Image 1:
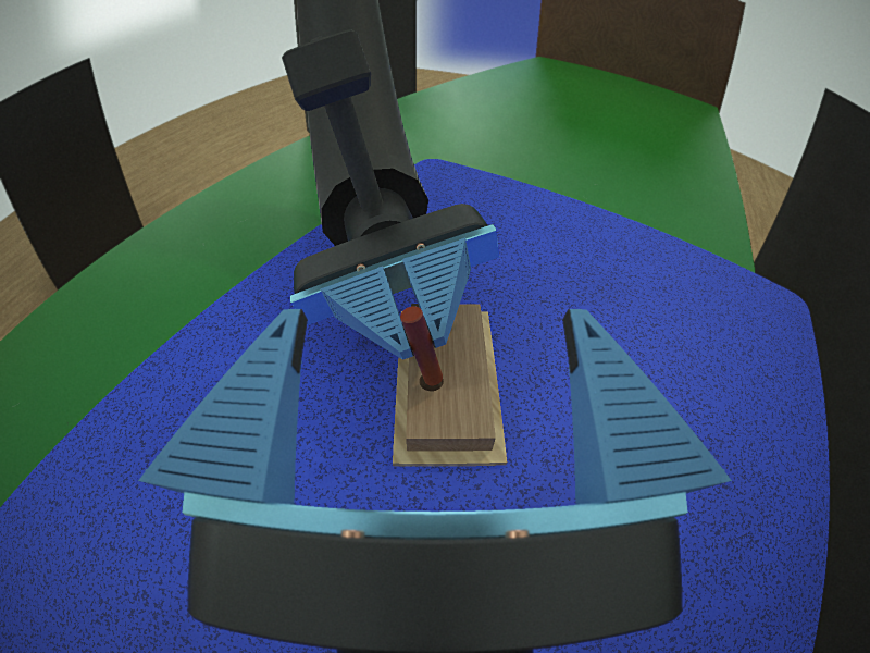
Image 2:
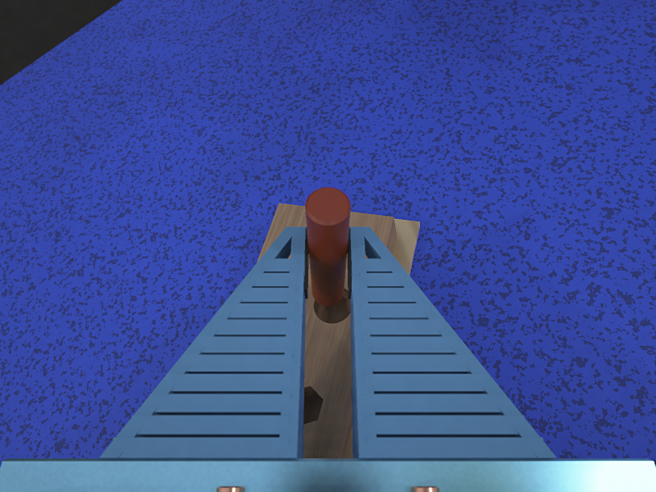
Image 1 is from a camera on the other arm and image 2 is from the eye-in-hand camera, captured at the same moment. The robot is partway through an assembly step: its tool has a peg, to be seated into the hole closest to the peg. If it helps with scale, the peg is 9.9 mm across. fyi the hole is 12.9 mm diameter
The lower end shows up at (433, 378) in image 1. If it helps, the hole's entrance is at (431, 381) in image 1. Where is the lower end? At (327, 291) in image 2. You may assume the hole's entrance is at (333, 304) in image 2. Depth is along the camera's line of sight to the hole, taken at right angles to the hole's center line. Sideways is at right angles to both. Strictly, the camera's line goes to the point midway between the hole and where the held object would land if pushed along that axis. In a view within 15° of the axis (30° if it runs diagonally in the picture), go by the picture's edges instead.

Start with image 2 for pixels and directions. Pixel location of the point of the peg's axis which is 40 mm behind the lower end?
(327, 226)
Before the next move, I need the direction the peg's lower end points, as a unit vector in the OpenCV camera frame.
[0.00, 0.47, 0.88]
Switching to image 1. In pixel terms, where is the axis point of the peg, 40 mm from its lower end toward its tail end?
(415, 328)
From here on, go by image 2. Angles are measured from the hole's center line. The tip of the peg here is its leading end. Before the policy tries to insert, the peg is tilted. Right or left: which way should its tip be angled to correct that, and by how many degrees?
Right, 11 degrees
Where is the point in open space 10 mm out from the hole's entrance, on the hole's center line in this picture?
(326, 292)
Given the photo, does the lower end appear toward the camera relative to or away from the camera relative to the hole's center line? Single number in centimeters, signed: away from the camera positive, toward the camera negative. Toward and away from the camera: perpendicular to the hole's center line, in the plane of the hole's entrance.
+0.2
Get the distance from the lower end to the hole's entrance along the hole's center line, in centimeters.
0.5 cm
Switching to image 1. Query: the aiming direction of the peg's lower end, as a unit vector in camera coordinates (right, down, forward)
[0.19, 0.65, 0.73]
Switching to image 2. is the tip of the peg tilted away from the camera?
yes
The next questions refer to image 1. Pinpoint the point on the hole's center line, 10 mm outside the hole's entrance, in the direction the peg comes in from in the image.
(431, 369)
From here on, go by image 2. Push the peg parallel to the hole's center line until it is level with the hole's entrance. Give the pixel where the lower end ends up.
(331, 297)
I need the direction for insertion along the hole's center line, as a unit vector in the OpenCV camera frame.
[0.22, 0.47, 0.86]
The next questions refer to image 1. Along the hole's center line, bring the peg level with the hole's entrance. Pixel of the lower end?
(433, 384)
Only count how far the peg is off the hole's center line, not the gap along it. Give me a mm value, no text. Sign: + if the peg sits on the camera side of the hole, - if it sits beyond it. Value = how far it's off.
2
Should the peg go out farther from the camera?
Yes
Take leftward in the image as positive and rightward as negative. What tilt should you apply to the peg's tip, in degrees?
12°
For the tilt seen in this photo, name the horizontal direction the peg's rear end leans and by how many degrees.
Left, 12°
